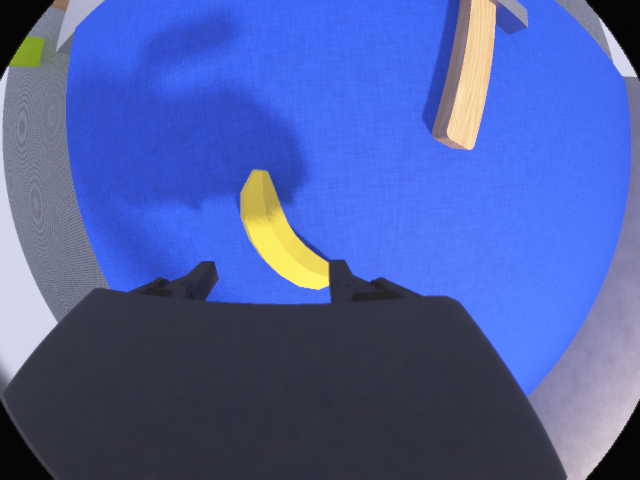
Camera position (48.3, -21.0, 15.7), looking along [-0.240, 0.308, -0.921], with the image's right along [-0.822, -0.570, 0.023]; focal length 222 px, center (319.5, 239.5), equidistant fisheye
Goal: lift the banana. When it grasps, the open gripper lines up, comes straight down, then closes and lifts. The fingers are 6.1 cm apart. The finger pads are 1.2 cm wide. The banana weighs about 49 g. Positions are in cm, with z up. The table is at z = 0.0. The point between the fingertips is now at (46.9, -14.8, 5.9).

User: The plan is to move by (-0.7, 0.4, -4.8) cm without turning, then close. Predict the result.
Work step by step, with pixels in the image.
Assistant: Open fingertips: (247, 247) and (329, 245)
Their height above the table: 1.1 cm
Way in: clear.
The fingers overlap it by 1.7 cm from their tips.
Width at the pads: 4.5 cm
Once gripped, the pads press on it about 5° from head-on.
Weight: about 49 g
Center of mass: (282, 242), 0.4 cm horizontally from the middle of where it's gripped
The pads can hold that.
Answer: It's held firmly, and lifts cleanly.
